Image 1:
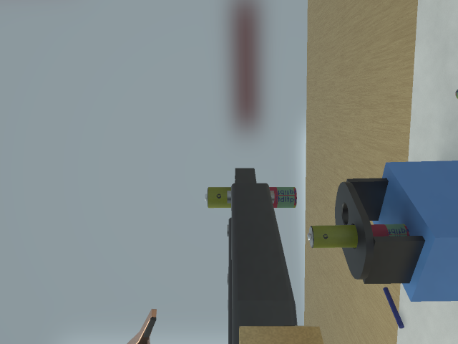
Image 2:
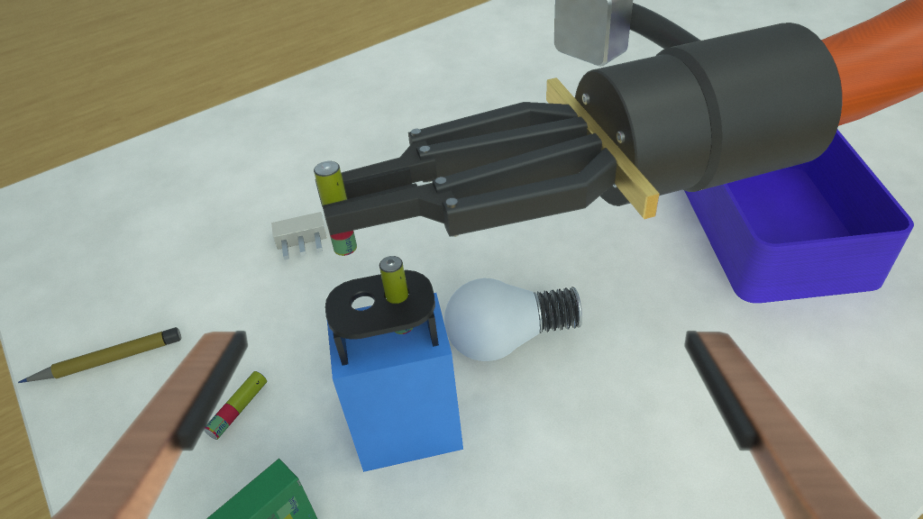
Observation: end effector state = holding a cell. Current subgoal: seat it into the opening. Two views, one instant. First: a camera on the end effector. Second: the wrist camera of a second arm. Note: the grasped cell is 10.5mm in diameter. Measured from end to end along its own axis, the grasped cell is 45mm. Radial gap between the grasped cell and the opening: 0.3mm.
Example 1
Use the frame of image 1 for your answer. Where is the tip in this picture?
(295, 197)
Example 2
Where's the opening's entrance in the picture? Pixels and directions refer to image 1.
(344, 213)
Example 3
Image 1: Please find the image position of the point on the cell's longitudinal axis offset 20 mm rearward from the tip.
(255, 197)
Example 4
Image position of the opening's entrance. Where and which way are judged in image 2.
(362, 300)
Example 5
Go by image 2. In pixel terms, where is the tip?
(345, 248)
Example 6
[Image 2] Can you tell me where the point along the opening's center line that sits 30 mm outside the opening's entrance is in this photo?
(350, 254)
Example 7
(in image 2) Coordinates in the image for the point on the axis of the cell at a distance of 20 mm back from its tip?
(337, 213)
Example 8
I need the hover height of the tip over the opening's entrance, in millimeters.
25.4
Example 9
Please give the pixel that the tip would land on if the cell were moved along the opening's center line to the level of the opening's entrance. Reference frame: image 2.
(355, 286)
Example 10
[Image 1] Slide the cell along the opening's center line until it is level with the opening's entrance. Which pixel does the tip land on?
(346, 196)
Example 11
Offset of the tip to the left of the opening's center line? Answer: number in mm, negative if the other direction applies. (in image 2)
1.6
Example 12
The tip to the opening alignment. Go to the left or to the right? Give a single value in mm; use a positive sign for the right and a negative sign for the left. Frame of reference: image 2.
1.6
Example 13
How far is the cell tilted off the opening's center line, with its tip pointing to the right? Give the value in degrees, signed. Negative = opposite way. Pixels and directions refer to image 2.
-1
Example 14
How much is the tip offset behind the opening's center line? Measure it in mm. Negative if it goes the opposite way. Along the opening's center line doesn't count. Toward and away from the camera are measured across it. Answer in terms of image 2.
9.6
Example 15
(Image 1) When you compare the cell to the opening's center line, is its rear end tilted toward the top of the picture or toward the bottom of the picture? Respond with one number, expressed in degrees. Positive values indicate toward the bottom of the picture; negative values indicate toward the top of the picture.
-1
